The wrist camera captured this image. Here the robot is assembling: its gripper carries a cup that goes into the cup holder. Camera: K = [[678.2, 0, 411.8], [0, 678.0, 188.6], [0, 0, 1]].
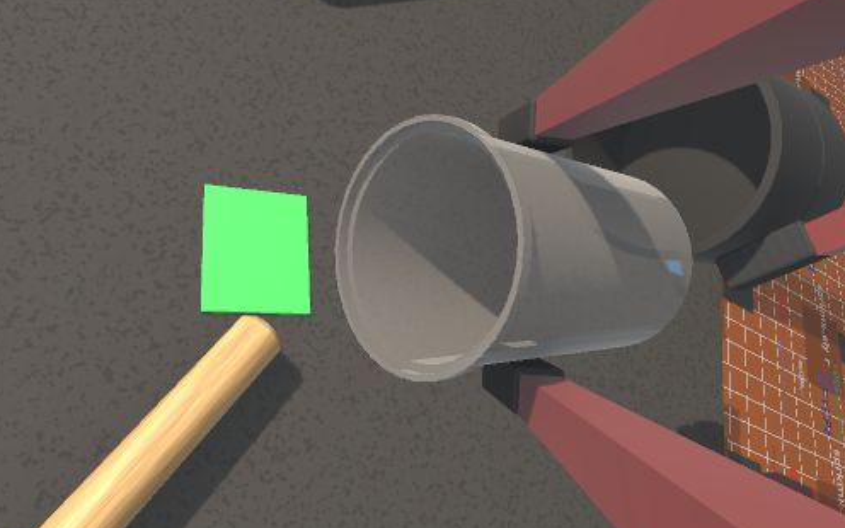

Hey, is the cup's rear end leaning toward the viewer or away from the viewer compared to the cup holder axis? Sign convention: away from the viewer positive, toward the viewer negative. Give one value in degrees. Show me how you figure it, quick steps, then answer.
If it were straight, the cup would be seen about 31° from end-on
It's seen about 30° from end-on
Its rear end leans 31 - 30 = 1° toward the viewer, so its leading end points away from the viewer
Answer: -1
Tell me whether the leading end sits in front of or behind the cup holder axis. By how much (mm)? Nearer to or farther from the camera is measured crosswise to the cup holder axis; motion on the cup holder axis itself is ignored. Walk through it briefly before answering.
Leading end at (607, 259), cup holder at (660, 145)
Gap along the axis ≈ 11.6 mm
Pushed straight in, it lands at (634, 261)
Its miss has a component of 1.8 px away from the viewer
Scale that way ≈ 4.01 px/mm
Offset = 1.8 / 4.01 = 0.4 mm
Answer: 0.4 mm behind
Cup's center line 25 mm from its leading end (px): (541, 254)
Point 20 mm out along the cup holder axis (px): (614, 131)
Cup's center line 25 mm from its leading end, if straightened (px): (539, 254)
